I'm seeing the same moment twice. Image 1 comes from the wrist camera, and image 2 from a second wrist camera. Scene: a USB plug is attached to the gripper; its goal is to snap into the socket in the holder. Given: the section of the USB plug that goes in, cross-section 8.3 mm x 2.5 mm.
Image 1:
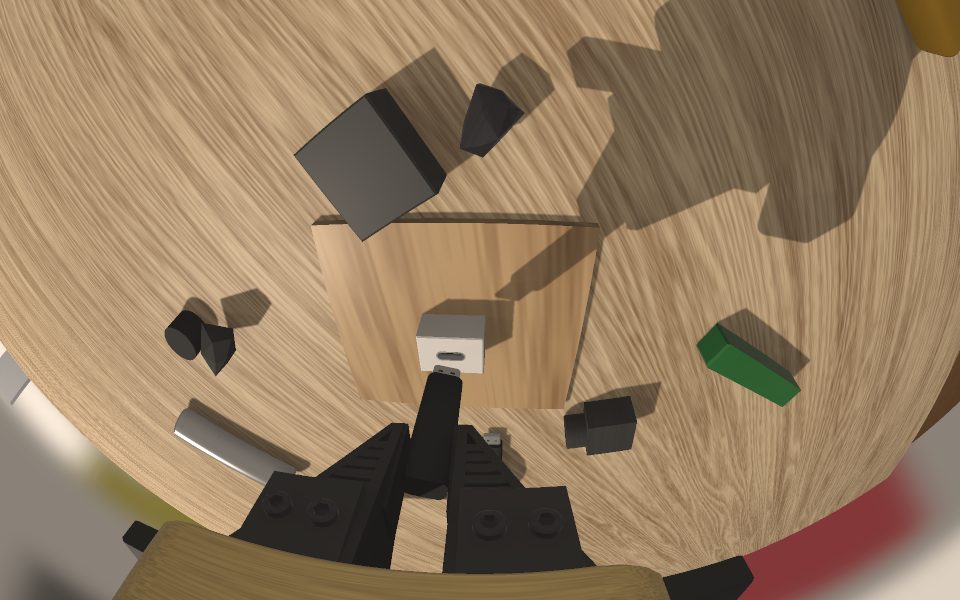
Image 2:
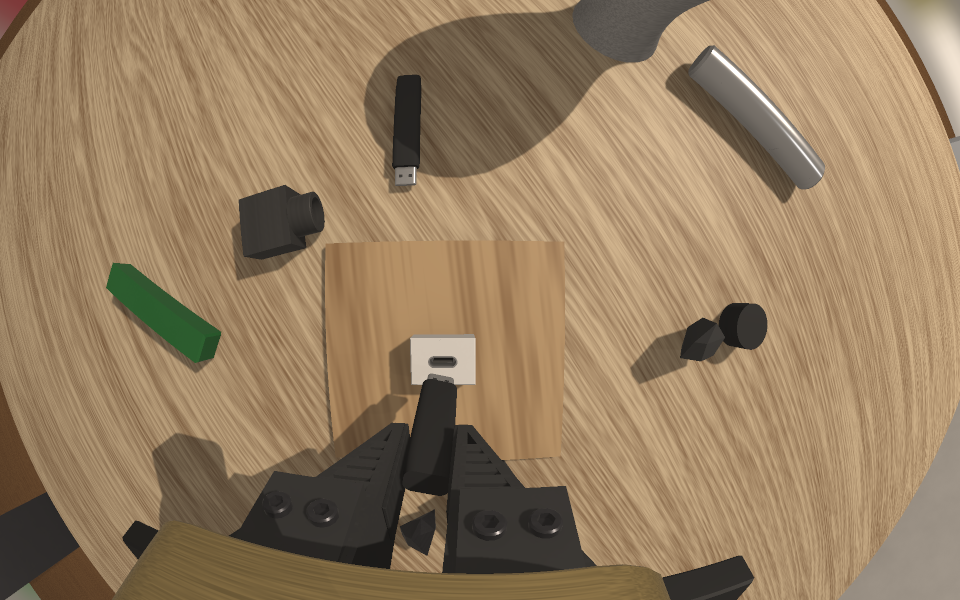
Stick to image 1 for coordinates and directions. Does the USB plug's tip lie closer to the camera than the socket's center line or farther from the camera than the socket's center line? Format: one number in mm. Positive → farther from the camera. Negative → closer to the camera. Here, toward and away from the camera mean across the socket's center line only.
-3.5
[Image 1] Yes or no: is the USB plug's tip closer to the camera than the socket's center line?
yes
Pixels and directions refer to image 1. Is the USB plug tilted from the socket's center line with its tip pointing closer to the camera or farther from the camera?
farther
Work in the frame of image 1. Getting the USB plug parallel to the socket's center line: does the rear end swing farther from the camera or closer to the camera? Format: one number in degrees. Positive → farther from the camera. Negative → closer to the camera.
15
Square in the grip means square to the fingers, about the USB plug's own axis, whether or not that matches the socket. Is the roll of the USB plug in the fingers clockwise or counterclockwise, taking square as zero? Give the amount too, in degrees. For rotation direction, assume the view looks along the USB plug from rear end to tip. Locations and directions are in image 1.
clockwise, 13°
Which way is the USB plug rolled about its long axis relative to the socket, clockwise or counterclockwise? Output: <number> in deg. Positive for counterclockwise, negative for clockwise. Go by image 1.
-12
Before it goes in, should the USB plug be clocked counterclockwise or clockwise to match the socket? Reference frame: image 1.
counterclockwise
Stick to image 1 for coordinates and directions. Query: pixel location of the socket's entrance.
[450, 356]
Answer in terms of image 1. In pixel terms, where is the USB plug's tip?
[447, 369]
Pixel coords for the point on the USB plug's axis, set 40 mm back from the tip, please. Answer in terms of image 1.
[429, 463]
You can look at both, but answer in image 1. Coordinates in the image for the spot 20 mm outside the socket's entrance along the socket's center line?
[443, 403]
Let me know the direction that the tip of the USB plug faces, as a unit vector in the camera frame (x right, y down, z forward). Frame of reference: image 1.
[0.03, -0.36, 0.93]
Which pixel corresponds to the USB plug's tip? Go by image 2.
[440, 378]
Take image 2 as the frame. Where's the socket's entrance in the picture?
[442, 362]
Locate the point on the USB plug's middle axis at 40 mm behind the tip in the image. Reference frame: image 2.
[429, 460]
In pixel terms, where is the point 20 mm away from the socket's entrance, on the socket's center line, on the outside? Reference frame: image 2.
[439, 374]
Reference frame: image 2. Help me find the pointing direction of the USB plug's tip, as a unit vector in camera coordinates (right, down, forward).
[-0.03, -0.27, 0.96]
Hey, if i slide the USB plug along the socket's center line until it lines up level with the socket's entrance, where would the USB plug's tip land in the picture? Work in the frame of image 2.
[442, 372]
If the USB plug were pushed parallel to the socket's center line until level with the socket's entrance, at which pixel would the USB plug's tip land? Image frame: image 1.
[450, 348]
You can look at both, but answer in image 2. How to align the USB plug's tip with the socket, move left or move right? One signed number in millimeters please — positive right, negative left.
0.2
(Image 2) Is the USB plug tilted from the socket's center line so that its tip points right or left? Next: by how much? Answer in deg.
right, 1°
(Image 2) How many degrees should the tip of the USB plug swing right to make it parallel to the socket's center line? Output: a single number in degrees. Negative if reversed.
-1
